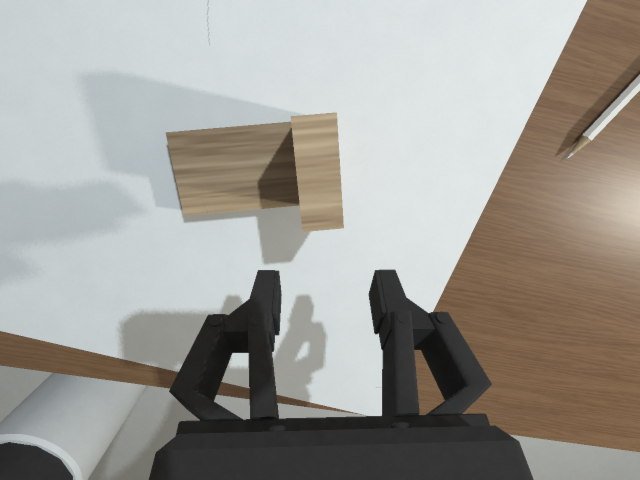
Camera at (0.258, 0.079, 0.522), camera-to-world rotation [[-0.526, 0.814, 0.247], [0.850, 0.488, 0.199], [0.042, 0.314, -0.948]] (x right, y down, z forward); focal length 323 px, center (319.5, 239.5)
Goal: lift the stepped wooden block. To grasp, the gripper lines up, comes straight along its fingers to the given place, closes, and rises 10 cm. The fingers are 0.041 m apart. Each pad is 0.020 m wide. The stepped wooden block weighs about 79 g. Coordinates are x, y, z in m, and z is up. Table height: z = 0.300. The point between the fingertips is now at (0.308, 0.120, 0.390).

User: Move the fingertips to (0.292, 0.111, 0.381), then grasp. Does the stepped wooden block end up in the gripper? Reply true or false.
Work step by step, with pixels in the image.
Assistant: Open fingertips: (282, 239) and (371, 239)
Their height above the table: 0.081 m
Way in: clear.
Between the pads: nothing. They close 0.007 m short of it.
Answer: false

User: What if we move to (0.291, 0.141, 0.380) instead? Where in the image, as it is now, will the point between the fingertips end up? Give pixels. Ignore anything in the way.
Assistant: (381, 265)

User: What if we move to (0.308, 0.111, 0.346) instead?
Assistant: (308, 241)

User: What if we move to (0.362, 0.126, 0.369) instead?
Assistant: (282, 347)

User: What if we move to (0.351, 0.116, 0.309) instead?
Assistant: (283, 277)
